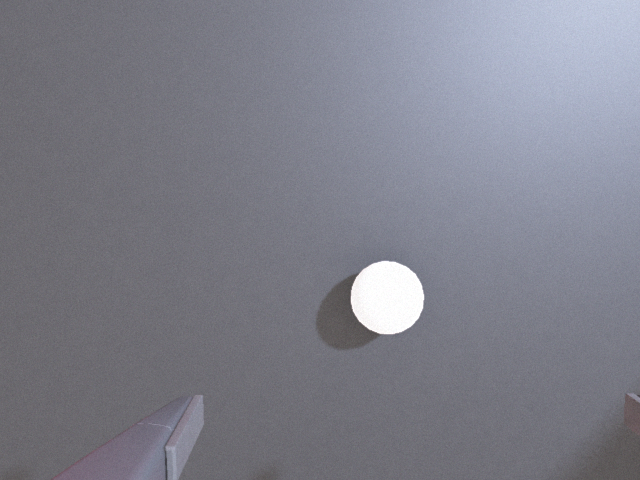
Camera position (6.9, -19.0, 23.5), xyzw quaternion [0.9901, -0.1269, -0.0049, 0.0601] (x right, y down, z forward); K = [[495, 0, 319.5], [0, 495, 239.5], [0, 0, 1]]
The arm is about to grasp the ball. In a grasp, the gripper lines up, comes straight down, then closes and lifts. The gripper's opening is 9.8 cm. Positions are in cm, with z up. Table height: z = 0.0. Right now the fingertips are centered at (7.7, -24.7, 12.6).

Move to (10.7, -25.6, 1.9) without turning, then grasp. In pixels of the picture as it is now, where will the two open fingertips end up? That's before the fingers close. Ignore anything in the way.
(327, 302) and (545, 302)

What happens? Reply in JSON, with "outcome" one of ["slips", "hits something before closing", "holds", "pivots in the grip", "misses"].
{"outcome": "holds"}

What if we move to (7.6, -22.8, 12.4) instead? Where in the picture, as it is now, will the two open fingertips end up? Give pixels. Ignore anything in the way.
(177, 333) and (600, 332)

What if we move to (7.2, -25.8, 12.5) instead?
(196, 456) and (607, 454)

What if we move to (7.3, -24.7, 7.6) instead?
(225, 343) and (519, 342)

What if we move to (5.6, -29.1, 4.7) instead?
(228, 433) and (472, 432)
